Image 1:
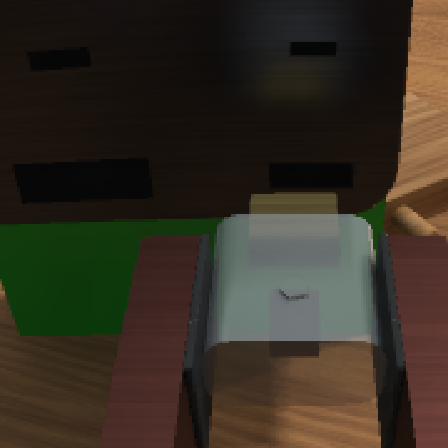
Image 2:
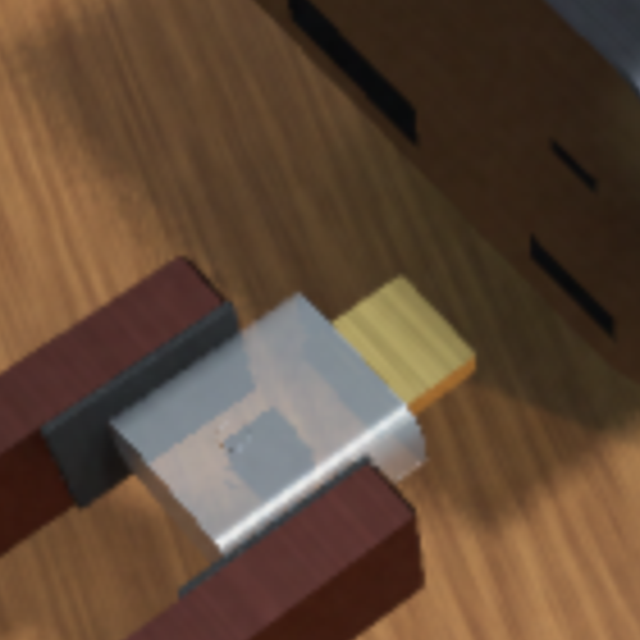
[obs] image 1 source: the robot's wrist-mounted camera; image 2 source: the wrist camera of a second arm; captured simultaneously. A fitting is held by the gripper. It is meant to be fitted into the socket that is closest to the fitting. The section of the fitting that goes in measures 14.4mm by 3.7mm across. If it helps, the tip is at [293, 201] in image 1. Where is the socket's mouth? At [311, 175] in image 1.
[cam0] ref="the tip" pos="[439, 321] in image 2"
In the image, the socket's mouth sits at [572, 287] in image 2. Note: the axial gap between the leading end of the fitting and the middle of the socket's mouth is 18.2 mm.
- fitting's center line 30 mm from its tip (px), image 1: [294, 328]
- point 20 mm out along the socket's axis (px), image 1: [313, 240]
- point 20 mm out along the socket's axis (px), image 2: [448, 377]
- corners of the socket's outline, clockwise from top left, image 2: [530, 233], [615, 319], [614, 342], [530, 257]
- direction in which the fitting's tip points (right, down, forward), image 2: [0.75, -0.58, 0.32]
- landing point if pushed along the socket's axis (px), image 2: [555, 240]
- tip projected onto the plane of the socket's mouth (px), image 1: [294, 144]

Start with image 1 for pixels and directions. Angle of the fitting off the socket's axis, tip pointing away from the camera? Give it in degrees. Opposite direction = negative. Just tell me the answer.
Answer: 0

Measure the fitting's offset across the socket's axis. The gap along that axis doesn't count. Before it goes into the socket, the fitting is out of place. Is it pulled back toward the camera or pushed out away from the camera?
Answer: Pulled back

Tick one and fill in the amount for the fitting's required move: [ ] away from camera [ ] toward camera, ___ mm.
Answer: Away from camera, 7 mm

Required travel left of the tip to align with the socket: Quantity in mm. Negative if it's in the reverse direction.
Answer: -3

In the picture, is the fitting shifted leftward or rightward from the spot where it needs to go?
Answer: It's shifted leftward.

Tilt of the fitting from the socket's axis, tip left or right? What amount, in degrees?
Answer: 0 degrees
